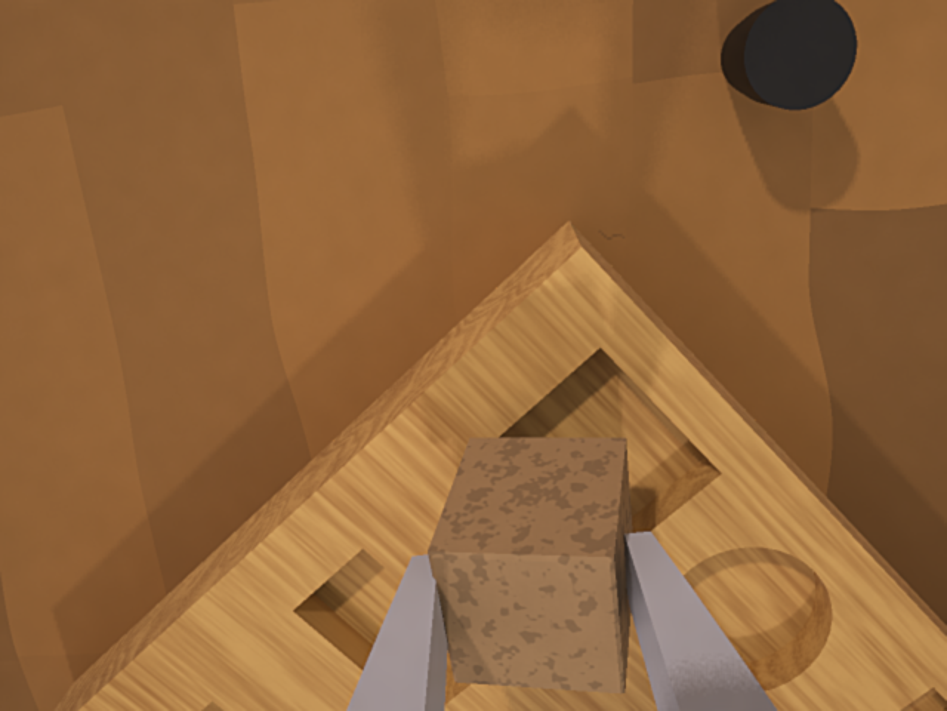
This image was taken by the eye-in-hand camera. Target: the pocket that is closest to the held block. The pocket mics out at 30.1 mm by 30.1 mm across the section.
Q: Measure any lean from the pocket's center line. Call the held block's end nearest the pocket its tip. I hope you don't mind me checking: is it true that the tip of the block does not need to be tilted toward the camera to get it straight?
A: Yes

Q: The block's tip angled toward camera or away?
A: toward

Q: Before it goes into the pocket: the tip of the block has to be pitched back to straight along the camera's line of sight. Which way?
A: Away from the lens

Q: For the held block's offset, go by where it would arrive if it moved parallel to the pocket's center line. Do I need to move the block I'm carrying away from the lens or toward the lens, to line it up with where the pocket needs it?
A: I need to move it toward the lens.

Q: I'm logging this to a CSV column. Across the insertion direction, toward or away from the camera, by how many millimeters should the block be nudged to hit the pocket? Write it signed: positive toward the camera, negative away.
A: 1.0

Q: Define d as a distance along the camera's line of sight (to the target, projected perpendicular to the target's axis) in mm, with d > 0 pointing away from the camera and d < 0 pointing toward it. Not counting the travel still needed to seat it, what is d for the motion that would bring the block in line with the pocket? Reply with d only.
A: -1.0

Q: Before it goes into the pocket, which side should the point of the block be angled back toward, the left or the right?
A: It should be angled back toward the left.

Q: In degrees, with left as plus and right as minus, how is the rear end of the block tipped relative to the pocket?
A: +12°

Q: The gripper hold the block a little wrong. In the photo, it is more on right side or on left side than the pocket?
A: Left side

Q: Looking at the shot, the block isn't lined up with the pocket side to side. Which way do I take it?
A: Right
